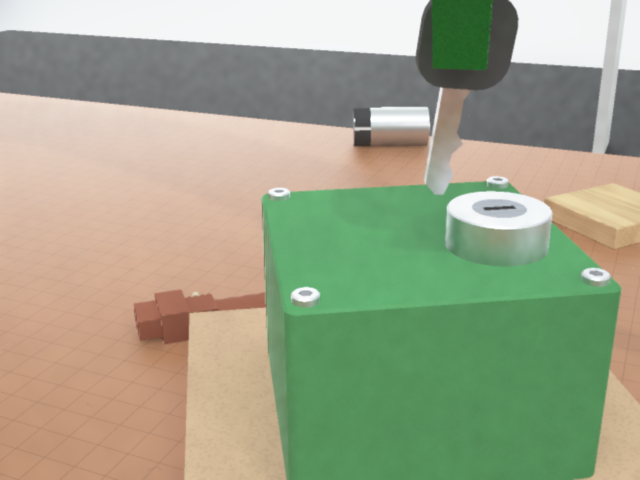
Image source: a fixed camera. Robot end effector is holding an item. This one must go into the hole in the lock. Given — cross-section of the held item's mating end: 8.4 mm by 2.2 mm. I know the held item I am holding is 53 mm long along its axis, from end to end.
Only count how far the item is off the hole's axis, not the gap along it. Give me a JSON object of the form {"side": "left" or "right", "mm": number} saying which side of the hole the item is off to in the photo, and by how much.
{"side": "left", "mm": 16}
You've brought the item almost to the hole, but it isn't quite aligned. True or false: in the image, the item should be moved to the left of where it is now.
False
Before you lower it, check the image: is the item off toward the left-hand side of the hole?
Yes
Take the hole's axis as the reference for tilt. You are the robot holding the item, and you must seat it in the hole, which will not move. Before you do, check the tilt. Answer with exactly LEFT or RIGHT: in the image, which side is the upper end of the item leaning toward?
RIGHT
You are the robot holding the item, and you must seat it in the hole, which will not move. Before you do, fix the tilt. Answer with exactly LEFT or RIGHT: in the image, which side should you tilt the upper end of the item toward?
LEFT
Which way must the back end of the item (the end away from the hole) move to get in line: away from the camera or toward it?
Away from the camera
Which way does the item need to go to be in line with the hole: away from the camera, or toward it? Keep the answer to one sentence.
It needs to go toward the camera.
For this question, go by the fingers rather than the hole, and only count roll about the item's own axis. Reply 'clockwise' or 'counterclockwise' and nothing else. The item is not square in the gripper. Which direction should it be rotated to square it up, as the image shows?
clockwise
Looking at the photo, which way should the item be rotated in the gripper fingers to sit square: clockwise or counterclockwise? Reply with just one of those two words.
clockwise
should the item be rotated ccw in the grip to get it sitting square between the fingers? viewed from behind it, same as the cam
no
